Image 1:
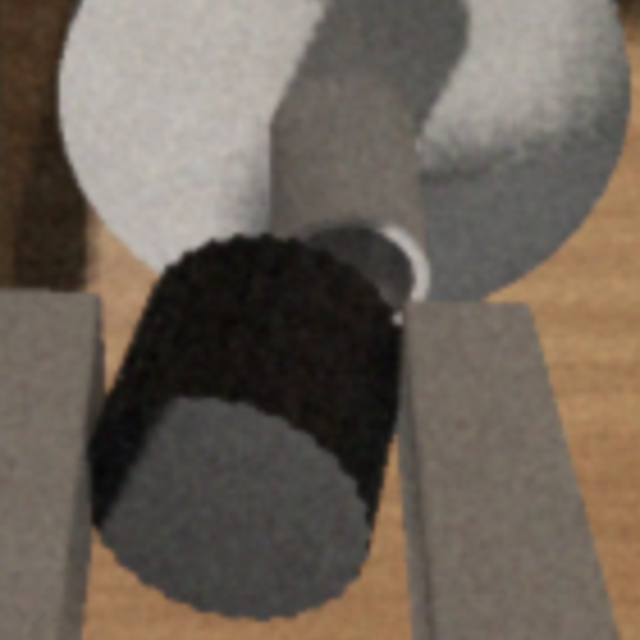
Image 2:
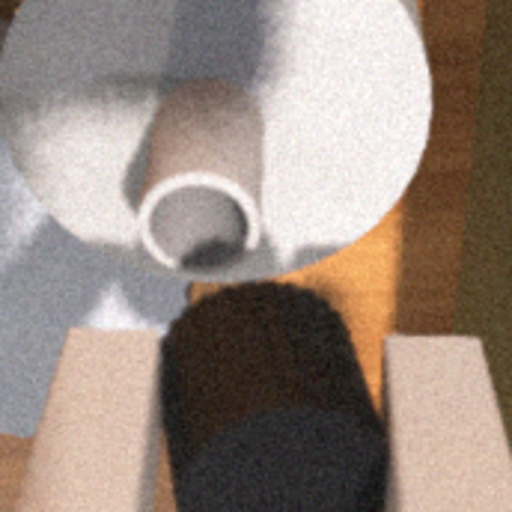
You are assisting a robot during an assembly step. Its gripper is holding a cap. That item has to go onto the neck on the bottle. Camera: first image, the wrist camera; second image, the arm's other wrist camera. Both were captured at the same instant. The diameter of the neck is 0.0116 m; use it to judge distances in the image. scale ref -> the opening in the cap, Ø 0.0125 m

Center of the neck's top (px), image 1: (348, 279)
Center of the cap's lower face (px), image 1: (273, 342)
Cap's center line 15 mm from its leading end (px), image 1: (224, 505)
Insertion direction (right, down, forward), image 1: [0.10, -0.50, 0.86]
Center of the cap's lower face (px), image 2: (253, 358)
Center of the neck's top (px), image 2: (199, 226)
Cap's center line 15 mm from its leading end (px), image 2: (285, 485)
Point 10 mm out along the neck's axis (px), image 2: (192, 292)
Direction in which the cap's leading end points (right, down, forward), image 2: [-0.09, -0.50, 0.86]
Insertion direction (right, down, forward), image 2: [0.10, -0.50, 0.86]
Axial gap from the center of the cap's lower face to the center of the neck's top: 13 mm
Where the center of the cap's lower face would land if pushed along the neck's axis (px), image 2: (256, 270)
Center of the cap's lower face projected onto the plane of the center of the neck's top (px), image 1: (274, 222)

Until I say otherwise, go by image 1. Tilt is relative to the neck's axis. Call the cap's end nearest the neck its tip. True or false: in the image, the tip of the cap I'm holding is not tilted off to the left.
True

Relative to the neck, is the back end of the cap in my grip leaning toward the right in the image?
No

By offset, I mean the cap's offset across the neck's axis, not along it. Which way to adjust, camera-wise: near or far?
Far.
